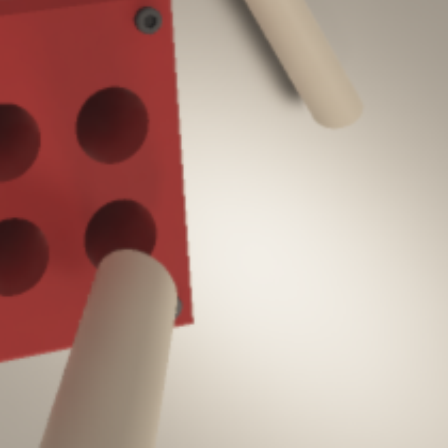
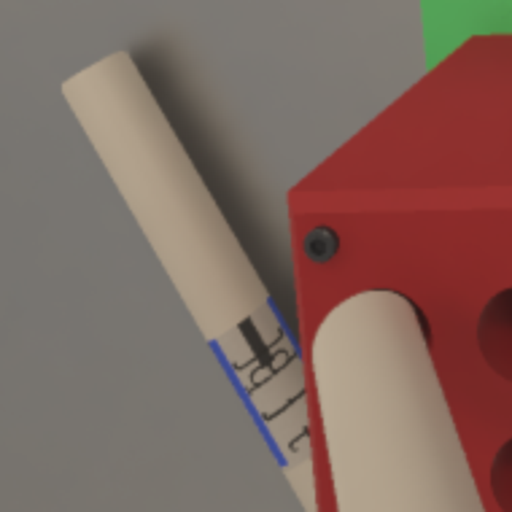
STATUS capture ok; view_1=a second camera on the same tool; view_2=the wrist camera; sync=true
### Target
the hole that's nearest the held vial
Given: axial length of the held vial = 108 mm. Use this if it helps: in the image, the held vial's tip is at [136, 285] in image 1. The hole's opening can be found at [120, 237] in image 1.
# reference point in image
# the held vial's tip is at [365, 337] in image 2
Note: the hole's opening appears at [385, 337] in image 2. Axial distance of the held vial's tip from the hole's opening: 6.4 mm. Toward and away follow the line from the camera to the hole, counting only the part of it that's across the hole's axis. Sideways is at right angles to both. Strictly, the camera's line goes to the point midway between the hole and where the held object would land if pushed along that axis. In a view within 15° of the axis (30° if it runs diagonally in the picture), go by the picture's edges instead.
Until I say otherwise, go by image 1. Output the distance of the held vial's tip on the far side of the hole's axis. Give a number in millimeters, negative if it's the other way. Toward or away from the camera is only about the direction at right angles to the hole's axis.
2.5
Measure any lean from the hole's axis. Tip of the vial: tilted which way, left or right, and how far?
25° to the right
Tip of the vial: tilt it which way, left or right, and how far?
25° to the left
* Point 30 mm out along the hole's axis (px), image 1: [235, 361]
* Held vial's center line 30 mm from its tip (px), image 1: [104, 418]
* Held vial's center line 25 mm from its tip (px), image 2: [400, 473]
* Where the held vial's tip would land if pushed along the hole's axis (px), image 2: [390, 305]
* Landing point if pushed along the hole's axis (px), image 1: [116, 262]
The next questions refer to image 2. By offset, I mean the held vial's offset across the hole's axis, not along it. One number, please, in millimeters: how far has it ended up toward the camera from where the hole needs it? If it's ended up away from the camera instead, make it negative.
+3.5 mm
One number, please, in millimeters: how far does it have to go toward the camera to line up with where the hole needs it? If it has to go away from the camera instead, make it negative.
-3.5 mm
